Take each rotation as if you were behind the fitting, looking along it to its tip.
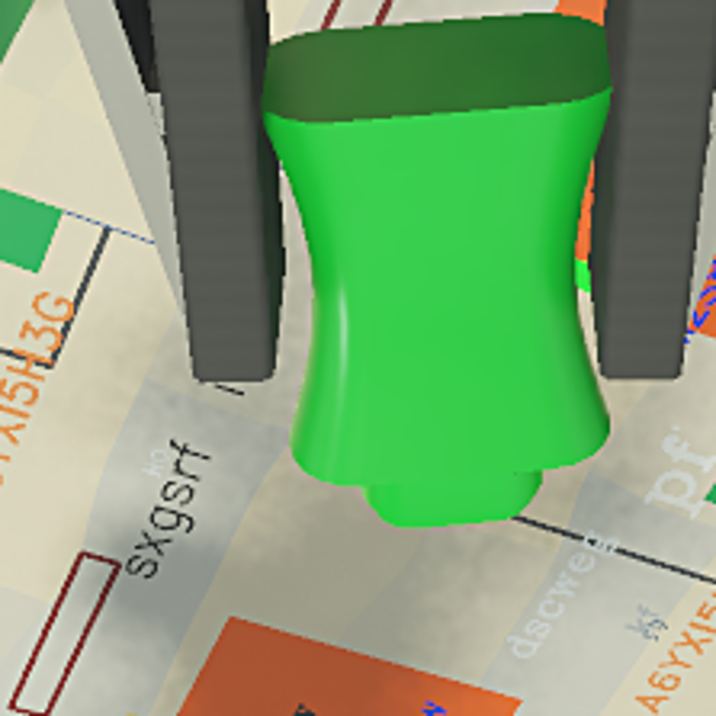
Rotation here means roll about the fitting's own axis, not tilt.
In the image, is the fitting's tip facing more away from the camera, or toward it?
away

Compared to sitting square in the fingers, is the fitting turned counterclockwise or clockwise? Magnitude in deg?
5° counterclockwise

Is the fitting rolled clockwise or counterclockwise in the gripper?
counterclockwise
